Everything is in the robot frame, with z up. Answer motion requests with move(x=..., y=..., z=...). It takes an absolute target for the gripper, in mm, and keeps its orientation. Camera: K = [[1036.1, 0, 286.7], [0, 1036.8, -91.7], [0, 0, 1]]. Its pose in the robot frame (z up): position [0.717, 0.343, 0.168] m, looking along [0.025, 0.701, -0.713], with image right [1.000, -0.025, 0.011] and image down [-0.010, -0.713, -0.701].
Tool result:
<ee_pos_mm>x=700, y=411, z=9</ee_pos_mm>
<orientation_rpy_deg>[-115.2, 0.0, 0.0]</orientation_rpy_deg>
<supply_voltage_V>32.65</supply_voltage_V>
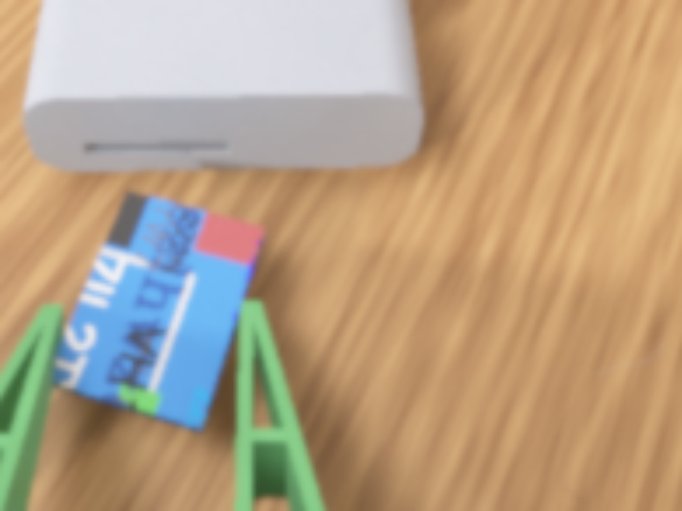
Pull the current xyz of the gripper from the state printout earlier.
x=700, y=411, z=9
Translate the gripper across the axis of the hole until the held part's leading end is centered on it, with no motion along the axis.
move(x=693, y=411, z=8)
